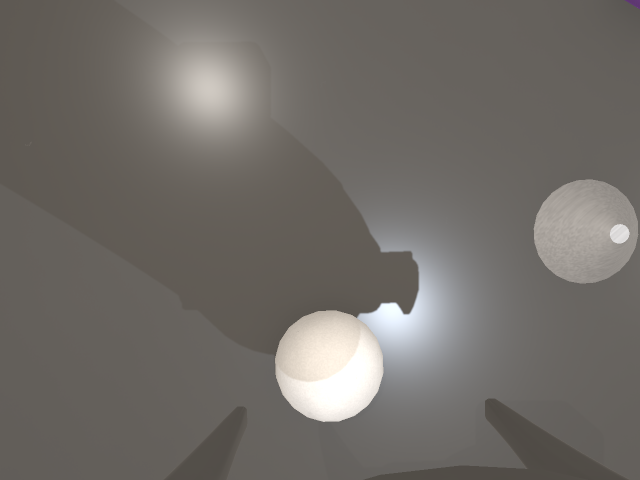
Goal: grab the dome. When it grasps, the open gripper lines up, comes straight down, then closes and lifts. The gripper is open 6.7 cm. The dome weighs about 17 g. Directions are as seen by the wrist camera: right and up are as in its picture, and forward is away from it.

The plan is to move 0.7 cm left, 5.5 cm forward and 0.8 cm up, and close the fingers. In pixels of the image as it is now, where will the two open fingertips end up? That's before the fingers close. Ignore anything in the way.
(251, 342) and (416, 337)

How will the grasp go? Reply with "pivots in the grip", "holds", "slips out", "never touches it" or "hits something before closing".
slips out
